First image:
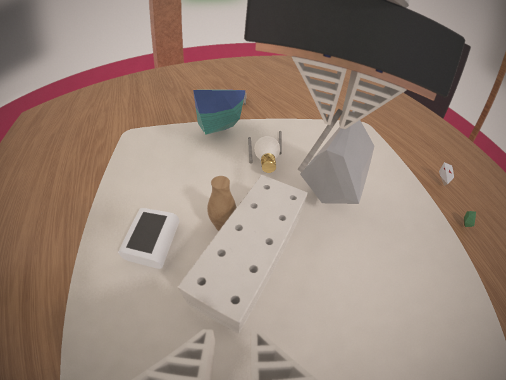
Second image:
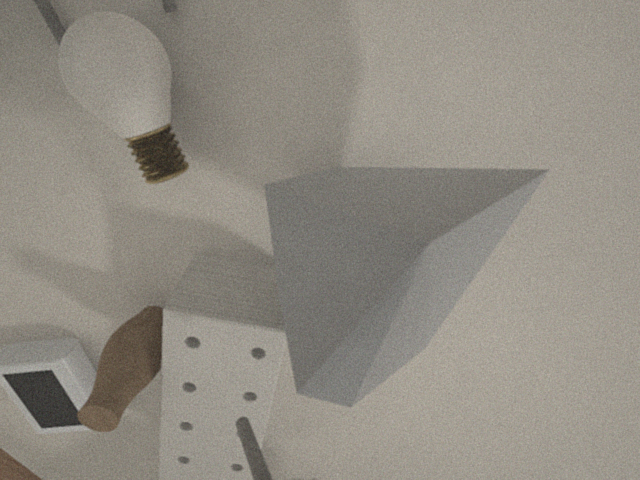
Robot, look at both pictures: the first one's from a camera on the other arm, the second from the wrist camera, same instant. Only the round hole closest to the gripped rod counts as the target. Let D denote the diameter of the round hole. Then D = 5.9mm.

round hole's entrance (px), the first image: [293, 197]
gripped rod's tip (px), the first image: [299, 170]
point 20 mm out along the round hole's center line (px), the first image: [297, 180]
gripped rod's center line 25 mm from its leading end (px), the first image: [318, 143]
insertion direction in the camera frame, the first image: [-0.05, 0.69, 0.72]
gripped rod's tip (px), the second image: [242, 423]
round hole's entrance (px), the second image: [257, 353]
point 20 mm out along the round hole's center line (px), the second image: [249, 396]
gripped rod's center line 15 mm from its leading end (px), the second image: [251, 448]
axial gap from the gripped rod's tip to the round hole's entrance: 0.0299 m
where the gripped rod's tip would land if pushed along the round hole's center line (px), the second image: [256, 354]
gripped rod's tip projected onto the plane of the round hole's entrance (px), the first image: [292, 197]

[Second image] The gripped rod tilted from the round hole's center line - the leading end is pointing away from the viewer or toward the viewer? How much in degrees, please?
30° away

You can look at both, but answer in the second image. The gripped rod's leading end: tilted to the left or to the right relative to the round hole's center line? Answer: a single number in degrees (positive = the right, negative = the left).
-15

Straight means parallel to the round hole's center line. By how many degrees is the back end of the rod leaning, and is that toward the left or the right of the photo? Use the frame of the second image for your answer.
15°, toward the right.
